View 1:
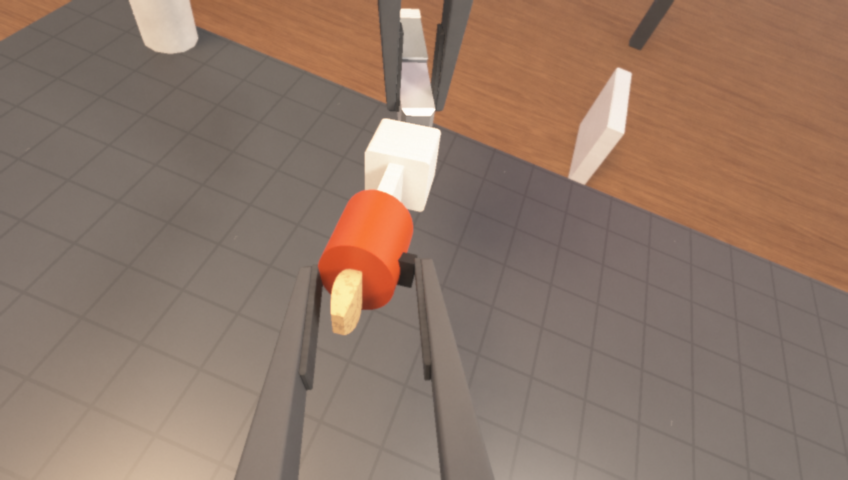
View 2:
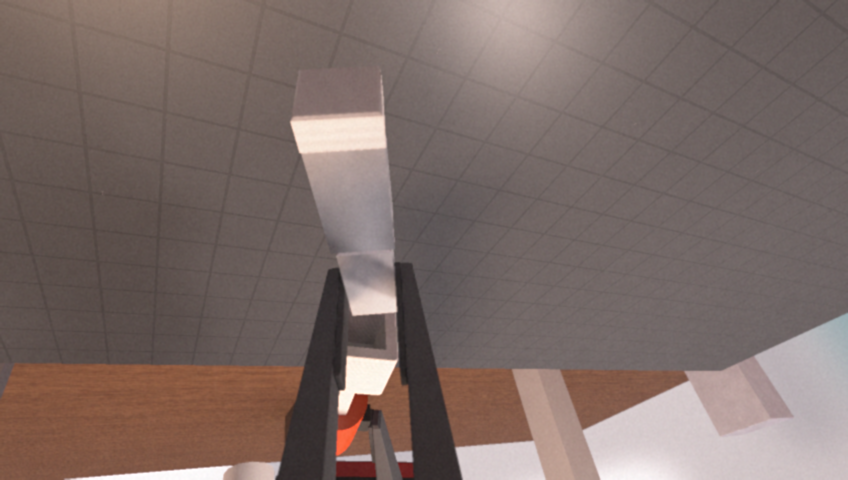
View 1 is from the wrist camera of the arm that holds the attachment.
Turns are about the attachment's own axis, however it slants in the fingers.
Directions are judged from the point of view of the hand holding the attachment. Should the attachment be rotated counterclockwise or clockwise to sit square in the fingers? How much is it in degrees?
6° counterclockwise
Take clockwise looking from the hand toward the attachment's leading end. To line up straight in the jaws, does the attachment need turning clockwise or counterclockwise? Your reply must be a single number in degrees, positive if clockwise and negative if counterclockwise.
-6
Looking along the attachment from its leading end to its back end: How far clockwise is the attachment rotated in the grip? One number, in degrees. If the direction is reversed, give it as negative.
-6
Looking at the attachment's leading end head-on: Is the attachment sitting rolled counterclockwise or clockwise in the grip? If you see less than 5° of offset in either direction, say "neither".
Counterclockwise
